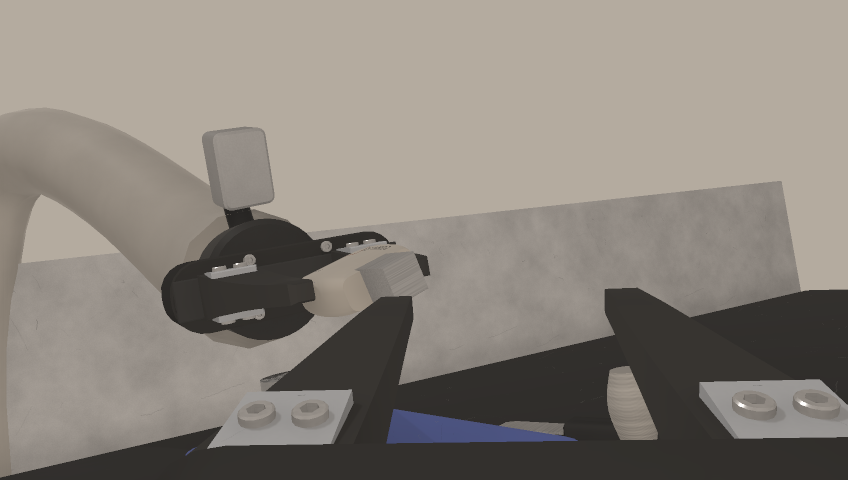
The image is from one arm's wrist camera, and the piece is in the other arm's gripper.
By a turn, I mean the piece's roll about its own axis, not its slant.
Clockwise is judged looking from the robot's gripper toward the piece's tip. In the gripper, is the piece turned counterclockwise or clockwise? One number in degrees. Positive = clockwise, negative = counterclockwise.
14

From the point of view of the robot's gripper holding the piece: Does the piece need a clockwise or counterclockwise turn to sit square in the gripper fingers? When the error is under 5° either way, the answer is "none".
counterclockwise

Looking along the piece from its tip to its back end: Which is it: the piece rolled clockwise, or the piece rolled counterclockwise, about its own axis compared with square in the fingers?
counterclockwise

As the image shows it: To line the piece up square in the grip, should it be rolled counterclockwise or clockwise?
clockwise
